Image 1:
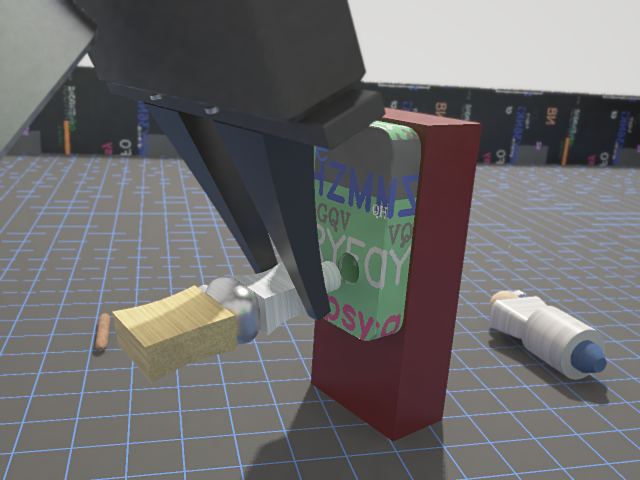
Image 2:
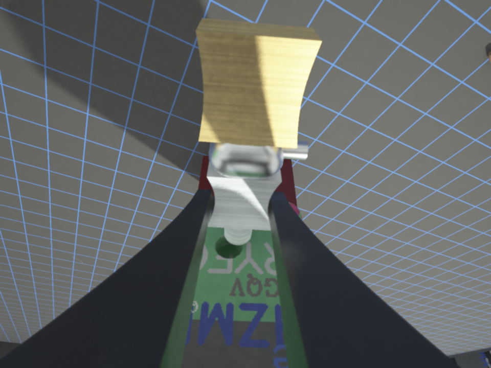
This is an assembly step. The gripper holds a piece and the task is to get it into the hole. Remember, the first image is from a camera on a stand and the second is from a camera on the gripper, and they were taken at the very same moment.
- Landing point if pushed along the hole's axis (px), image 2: [237, 240]
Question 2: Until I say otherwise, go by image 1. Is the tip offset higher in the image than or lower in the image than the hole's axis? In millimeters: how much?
1.0 mm lower
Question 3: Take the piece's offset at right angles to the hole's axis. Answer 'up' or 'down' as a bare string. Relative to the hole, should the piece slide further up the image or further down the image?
up
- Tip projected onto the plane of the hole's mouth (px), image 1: [341, 273]
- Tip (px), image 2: [237, 234]
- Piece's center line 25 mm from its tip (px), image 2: [242, 188]
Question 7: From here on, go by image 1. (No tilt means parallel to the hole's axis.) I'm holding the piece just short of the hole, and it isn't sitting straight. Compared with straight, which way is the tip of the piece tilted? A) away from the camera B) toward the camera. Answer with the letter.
B
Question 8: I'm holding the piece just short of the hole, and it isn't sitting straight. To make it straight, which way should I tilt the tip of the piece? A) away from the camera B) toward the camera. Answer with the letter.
A
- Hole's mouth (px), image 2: [229, 245]
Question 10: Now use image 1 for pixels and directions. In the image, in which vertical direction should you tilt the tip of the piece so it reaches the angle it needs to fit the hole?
Down
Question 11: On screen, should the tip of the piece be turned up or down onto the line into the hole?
down
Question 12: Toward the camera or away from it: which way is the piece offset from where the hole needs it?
Away
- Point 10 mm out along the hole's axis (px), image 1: [326, 273]
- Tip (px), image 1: [332, 274]
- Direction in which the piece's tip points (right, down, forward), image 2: [-0.07, 0.75, 0.65]
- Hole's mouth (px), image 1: [348, 268]
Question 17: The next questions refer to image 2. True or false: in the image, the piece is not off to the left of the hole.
True
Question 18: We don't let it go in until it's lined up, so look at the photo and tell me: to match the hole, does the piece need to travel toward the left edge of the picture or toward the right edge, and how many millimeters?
Toward the left edge, 3.5 mm
